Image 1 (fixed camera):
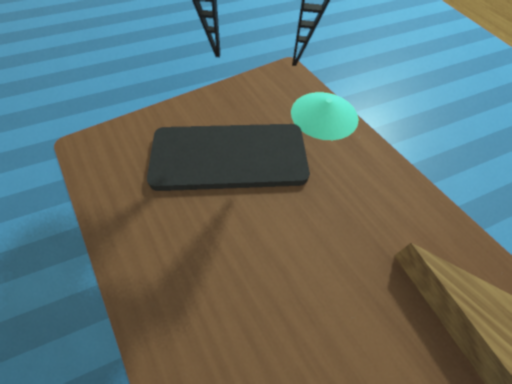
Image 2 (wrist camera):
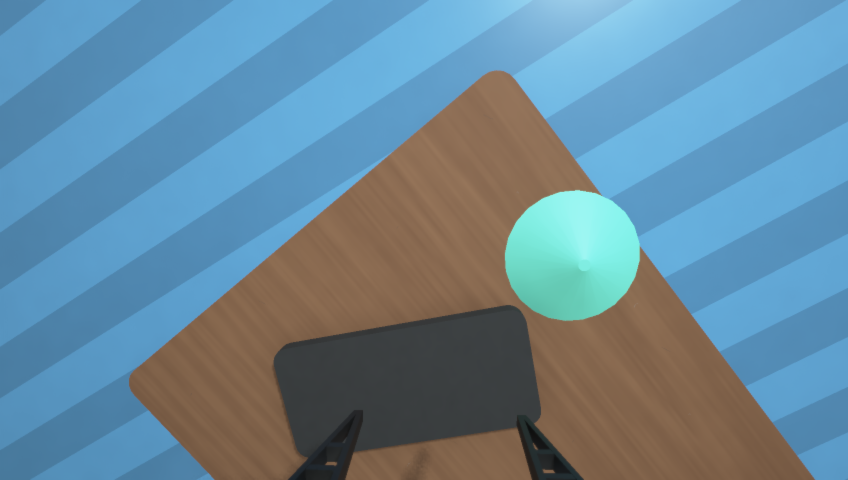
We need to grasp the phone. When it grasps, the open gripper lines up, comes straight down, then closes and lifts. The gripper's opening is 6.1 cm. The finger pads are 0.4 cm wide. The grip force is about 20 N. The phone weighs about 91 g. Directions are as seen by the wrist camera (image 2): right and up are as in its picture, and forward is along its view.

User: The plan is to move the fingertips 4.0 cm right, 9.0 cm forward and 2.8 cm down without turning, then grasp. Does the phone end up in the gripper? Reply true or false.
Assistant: false

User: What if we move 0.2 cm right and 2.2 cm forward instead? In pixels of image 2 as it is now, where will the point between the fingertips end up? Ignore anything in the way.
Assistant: [441, 395]

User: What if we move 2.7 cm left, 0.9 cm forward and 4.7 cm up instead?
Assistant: [373, 297]

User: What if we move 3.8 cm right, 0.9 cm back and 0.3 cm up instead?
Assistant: [541, 421]

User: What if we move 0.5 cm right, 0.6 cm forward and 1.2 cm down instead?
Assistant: [451, 438]
